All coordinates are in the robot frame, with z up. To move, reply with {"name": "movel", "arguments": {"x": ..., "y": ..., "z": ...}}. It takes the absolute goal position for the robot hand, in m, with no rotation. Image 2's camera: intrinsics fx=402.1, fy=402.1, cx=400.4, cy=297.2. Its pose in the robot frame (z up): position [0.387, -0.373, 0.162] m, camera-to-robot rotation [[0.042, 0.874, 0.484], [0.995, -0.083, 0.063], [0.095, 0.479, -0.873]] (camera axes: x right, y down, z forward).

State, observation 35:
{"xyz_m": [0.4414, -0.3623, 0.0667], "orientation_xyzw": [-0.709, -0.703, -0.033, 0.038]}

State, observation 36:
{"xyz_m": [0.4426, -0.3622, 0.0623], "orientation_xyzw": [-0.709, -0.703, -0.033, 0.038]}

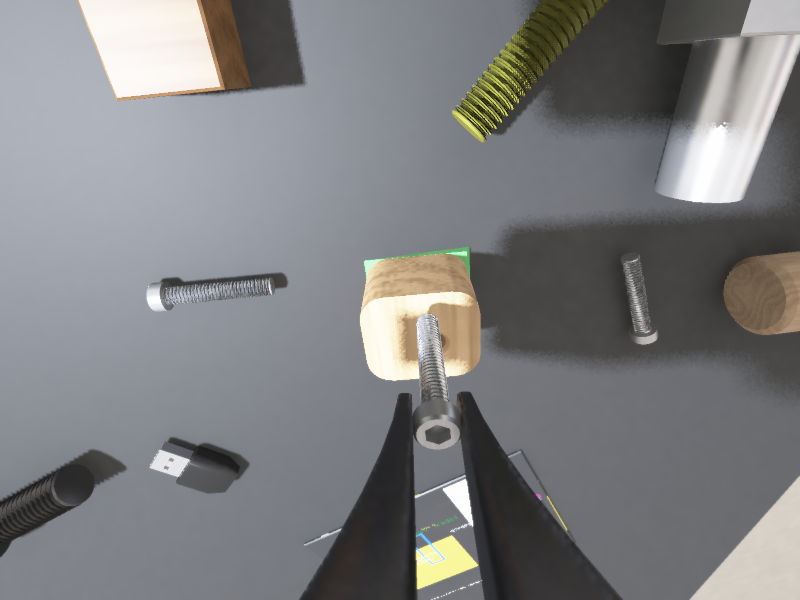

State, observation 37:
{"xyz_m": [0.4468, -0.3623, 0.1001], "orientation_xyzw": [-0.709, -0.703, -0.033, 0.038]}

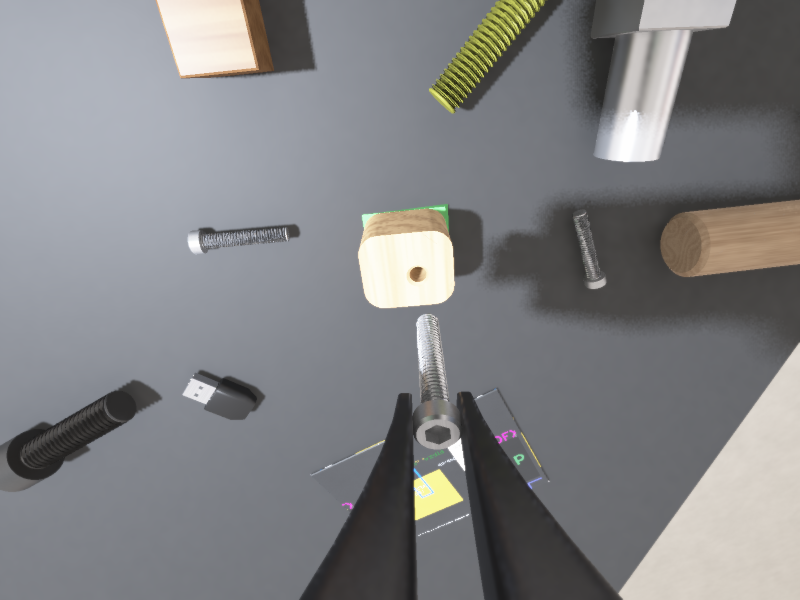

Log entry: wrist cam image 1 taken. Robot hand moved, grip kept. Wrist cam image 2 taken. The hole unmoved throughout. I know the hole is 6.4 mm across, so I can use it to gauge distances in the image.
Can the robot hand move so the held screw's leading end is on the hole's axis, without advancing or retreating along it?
{"name": "movel", "arguments": {"x": 0.4548, "y": -0.3635, "z": 0.0999}}
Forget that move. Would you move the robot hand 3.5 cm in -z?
{"name": "movel", "arguments": {"x": 0.4468, "y": -0.3623, "z": 0.0651}}
